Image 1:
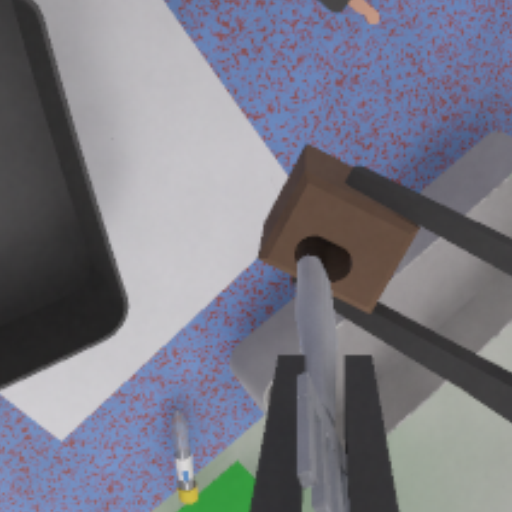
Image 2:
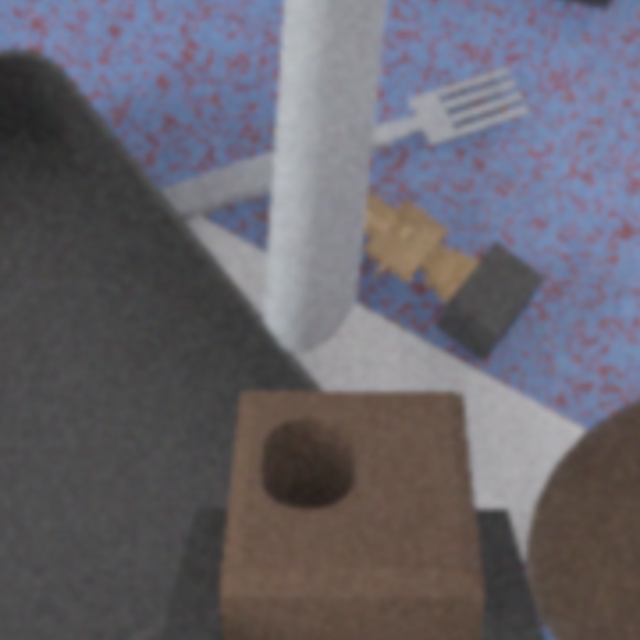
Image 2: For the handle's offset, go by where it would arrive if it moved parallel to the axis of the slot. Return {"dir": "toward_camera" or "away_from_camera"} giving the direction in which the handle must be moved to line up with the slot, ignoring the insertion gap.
{"dir": "toward_camera"}
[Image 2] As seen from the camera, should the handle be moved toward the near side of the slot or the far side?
near
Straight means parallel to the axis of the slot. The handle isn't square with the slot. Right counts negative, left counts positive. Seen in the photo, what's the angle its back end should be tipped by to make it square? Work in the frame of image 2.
5.0°
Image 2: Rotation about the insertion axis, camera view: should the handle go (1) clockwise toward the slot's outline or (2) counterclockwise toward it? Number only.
2
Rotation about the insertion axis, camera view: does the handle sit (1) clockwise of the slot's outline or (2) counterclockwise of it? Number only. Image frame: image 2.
1
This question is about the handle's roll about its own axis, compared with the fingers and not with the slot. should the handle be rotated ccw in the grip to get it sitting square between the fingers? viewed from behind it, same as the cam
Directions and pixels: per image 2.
no
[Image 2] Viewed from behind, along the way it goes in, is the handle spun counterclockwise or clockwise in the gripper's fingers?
counterclockwise
